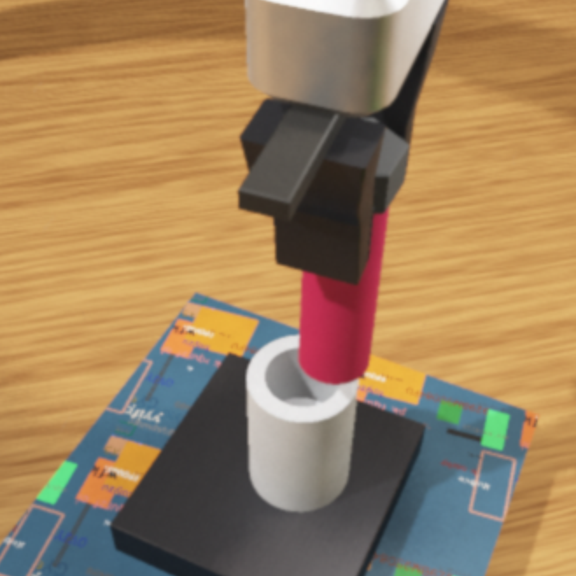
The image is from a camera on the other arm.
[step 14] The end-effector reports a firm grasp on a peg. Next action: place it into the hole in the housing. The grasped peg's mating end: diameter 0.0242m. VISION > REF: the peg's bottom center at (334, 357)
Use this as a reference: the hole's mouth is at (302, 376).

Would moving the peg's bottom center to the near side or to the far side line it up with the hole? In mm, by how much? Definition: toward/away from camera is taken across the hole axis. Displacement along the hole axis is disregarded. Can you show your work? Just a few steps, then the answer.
Bottom at (334, 357), hole at (302, 376)
Gap along the axis ≈ 20.2 mm
Pushed straight in, it lands at (331, 394)
Its miss has a component of 16.8 px to the near side
Scale that way ≈ 2.2 px/mm
Offset = 16.8 / 2.2 = 7.6 mm
Answer: far side, 7.6 mm
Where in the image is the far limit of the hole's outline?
(304, 347)
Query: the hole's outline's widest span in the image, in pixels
77 px
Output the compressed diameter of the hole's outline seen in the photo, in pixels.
60 px
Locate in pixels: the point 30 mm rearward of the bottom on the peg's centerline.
(339, 293)
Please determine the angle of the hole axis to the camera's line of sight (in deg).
39°
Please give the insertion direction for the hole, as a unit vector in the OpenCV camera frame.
[-0.03, 0.69, 0.72]
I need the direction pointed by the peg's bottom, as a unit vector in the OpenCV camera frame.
[-0.03, 0.71, 0.70]
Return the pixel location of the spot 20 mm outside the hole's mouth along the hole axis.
(304, 339)
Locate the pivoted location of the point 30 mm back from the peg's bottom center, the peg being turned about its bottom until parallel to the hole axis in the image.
(338, 294)
